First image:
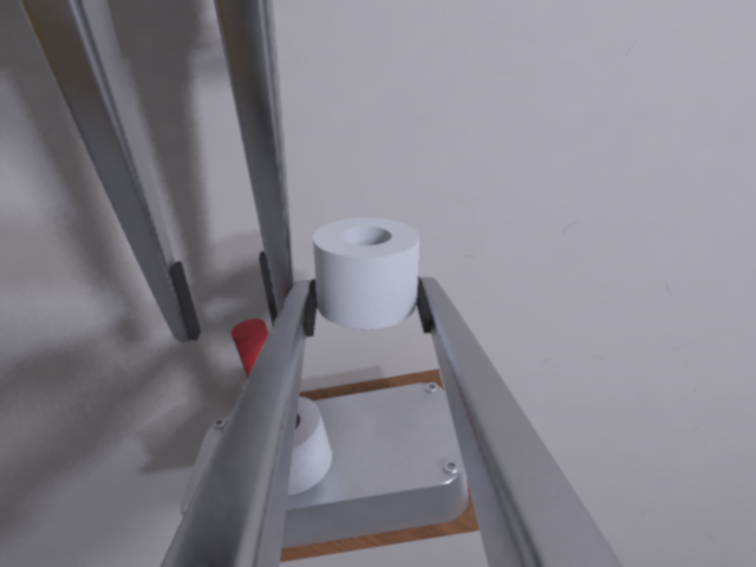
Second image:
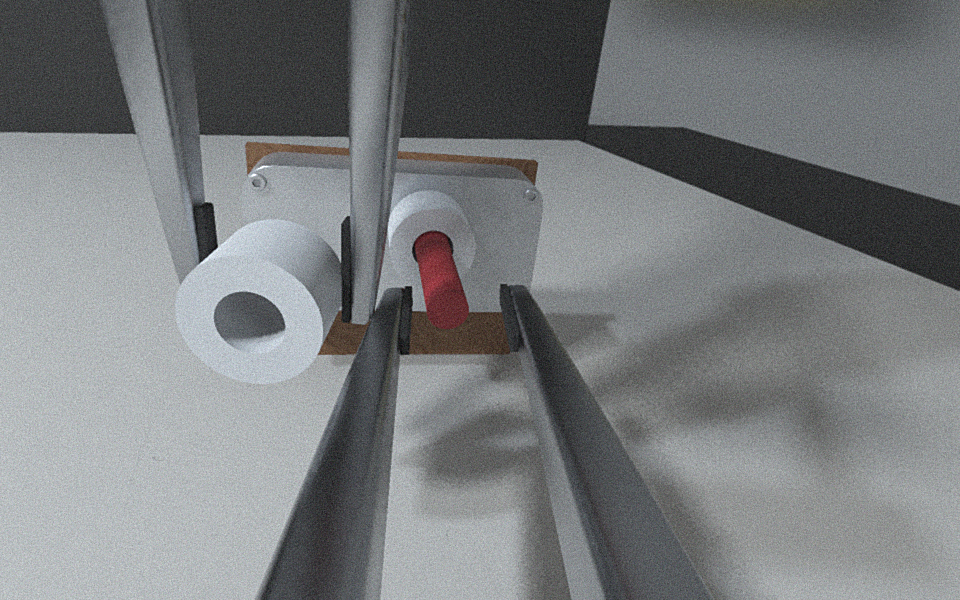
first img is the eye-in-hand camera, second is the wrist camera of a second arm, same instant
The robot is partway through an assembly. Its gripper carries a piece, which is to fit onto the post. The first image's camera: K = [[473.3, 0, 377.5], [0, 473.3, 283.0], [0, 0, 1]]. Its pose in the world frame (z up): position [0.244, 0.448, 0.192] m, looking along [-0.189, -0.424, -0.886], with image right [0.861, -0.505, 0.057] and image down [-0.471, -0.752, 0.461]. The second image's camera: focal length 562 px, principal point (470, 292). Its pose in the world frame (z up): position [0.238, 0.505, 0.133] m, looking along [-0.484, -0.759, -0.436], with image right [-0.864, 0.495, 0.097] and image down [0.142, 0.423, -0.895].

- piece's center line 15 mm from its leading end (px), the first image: (366, 254)
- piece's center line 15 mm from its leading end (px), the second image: (259, 310)
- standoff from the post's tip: 8 mm
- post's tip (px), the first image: (248, 328)
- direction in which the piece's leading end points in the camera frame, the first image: [0.00, 0.89, 0.46]
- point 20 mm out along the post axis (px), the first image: (228, 271)
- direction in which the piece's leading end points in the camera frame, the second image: [0.01, -0.44, 0.90]
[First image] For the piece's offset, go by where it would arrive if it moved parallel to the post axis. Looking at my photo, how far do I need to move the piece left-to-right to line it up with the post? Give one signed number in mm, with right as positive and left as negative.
-35 mm
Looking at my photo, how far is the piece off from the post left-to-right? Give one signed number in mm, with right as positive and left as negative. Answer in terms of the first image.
+35 mm
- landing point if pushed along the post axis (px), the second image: (288, 263)
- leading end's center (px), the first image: (366, 303)
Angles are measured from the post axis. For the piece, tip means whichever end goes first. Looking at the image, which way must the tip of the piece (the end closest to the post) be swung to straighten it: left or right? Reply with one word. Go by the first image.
right
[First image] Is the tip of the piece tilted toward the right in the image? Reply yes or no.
no
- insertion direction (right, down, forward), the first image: [0.16, 0.87, 0.46]
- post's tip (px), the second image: (448, 310)
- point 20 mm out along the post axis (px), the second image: (458, 353)
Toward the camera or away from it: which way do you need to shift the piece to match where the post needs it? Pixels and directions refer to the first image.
Away
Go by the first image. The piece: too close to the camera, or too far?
Too close
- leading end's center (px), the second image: (283, 278)
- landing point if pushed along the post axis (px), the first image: (371, 328)
